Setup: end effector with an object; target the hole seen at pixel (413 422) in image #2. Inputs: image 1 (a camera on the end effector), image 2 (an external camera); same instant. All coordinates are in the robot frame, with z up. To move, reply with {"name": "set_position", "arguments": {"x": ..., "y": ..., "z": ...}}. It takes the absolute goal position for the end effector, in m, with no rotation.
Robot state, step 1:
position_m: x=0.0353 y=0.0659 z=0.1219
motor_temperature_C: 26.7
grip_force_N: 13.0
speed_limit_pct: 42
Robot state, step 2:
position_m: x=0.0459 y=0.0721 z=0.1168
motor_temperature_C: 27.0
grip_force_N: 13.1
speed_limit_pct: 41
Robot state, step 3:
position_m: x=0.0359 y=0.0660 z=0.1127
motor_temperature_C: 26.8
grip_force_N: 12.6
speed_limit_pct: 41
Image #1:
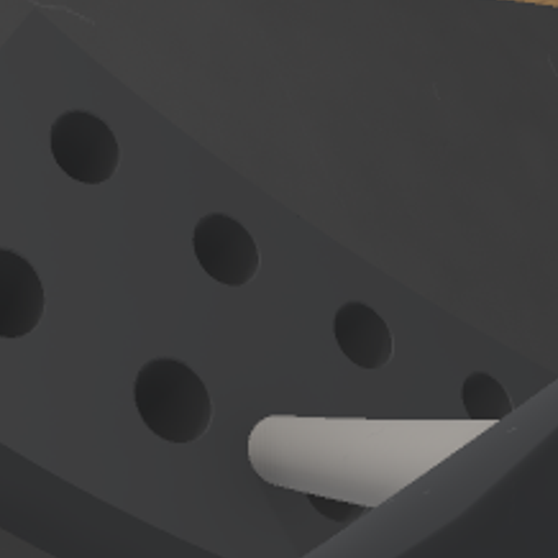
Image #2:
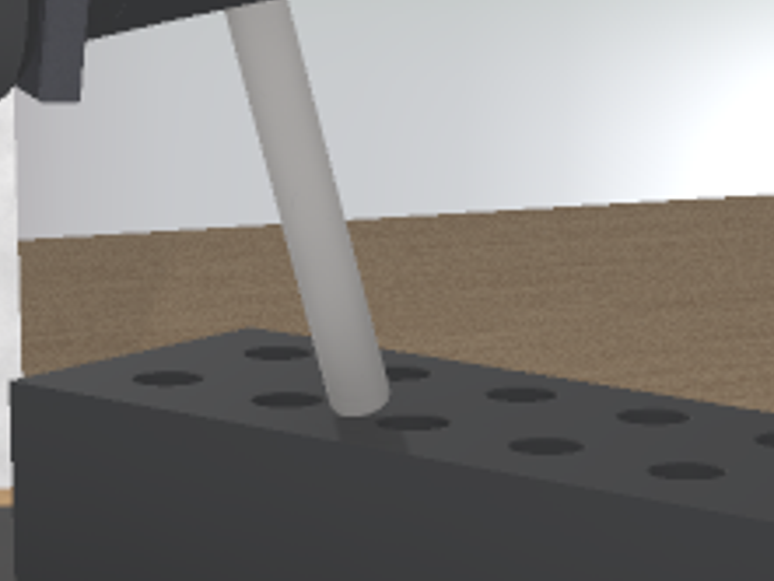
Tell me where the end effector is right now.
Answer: x=0.0359 y=0.0660 z=0.1127
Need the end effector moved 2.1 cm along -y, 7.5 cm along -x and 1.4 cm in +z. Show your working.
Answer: Now at x=0.0359 y=0.0660 z=0.1127
Move by x=-0.0750 y=-0.0210 z=0.0140
x: 0.0359 - 0.0750 = -0.0391
y: 0.0660 - 0.0210 = 0.0450
z: 0.1127 + 0.0140 = 0.1267
=> {"name": "set_position", "arguments": {"x": -0.0391, "y": 0.0450, "z": 0.1267}}
